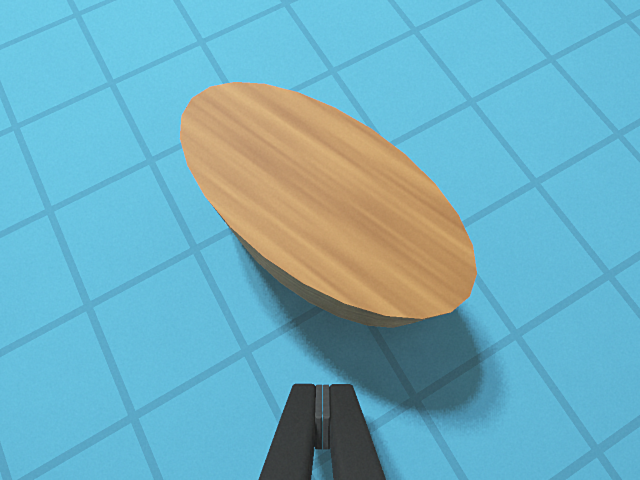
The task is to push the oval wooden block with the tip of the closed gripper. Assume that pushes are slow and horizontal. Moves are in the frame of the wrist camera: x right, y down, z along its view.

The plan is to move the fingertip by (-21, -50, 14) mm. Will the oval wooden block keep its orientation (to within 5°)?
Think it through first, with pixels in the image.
The push goes from (322, 398) to (259, 233).
In the image, it goes mostly up.
The center of mass is at (320, 215). Projected to the push's height, it's at (320, 222).
The push's line passes left of the center of mass.
Pushing up, left of the center of mass, turns it clockwise.
Answer: No.

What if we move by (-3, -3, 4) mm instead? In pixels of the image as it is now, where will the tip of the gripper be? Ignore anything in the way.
(312, 384)
